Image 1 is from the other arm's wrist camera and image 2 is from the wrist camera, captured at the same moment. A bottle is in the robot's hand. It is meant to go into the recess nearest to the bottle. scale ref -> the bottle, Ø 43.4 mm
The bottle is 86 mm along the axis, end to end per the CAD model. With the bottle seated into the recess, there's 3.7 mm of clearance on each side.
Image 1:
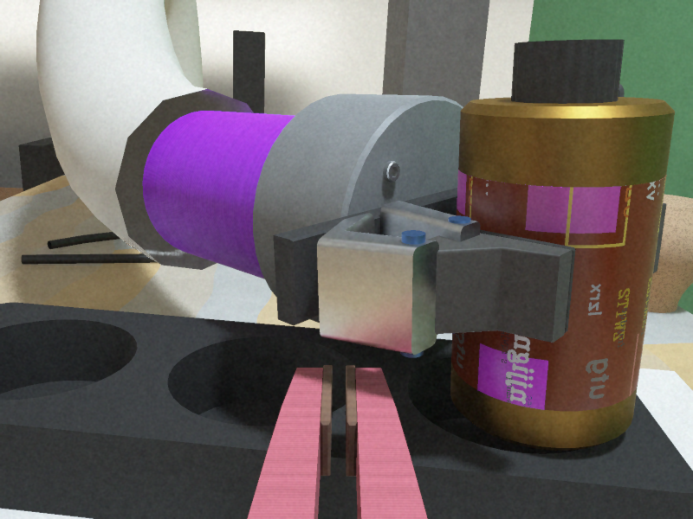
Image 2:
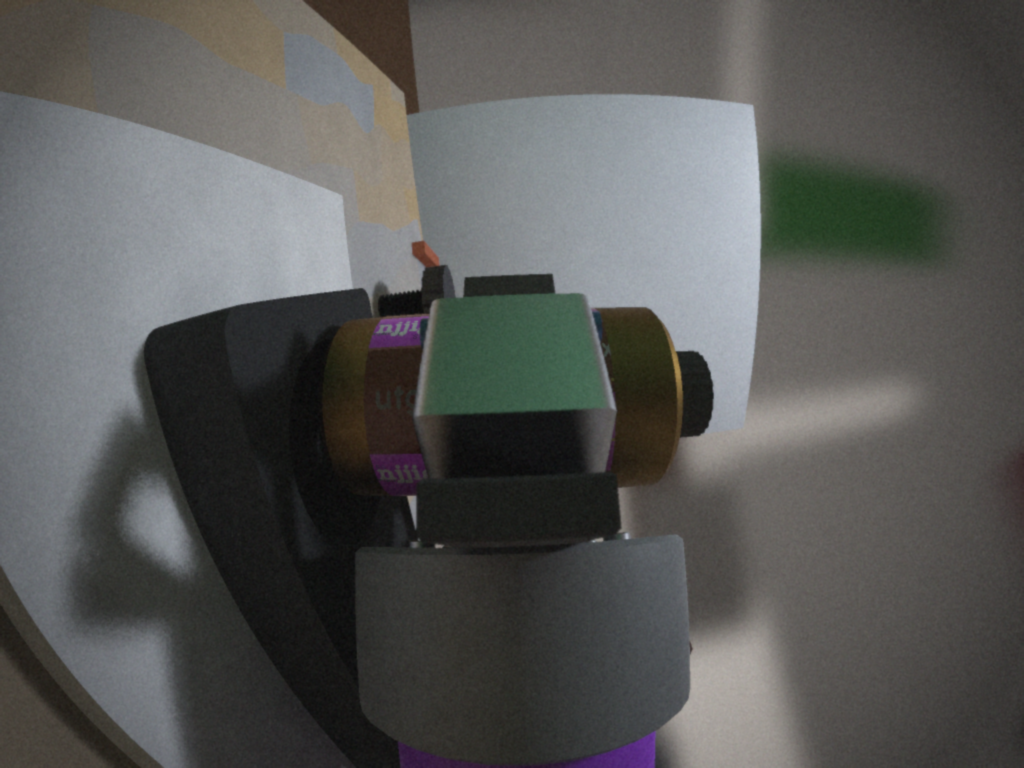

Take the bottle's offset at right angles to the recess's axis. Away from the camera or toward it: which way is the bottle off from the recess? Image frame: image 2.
away
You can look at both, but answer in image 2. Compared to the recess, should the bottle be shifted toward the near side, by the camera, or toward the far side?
Toward the near side, 2.7 mm.
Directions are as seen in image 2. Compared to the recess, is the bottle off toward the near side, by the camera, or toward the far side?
Toward the far side, 2.7 mm.
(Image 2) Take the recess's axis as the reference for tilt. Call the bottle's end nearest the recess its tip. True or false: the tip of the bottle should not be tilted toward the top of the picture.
True
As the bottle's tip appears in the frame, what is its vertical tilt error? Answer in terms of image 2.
Tip tilted up
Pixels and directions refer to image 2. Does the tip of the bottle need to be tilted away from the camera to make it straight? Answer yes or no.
yes
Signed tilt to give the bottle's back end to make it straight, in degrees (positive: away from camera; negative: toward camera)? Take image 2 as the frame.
-2.6°
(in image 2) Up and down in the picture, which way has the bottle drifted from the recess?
Up
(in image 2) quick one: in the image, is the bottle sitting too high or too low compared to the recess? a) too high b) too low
a
